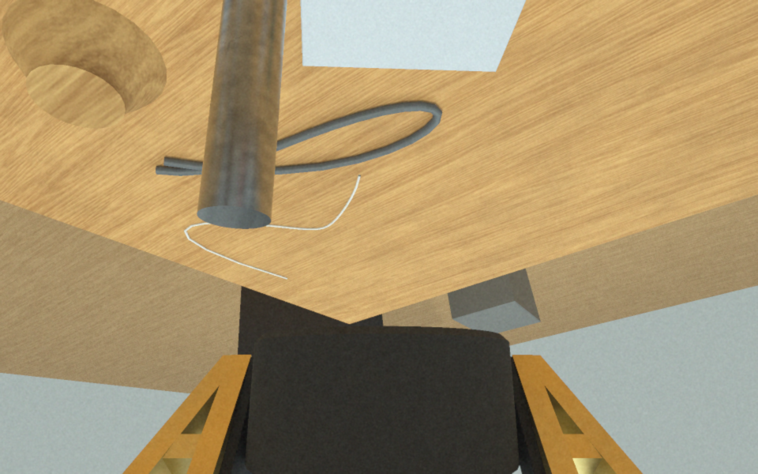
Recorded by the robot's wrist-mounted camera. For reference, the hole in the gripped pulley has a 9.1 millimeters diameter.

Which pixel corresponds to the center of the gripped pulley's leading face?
(381, 337)
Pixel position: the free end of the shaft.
(234, 218)
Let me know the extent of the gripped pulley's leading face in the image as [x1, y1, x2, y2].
[255, 325, 508, 345]
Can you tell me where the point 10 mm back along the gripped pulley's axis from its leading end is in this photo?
(381, 421)
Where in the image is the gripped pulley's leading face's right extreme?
(498, 339)
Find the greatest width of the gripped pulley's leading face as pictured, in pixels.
253
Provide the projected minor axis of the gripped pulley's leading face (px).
20
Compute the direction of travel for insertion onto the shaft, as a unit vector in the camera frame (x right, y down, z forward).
[0.00, -0.96, 0.28]
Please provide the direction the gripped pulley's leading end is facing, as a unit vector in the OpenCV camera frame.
[0.00, -0.96, 0.29]
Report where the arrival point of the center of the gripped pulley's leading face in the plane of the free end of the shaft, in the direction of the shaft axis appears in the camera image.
(381, 253)
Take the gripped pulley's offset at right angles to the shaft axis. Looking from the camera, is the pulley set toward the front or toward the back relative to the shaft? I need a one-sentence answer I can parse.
It is set toward the back.
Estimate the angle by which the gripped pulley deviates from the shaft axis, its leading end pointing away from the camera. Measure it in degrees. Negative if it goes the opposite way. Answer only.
0
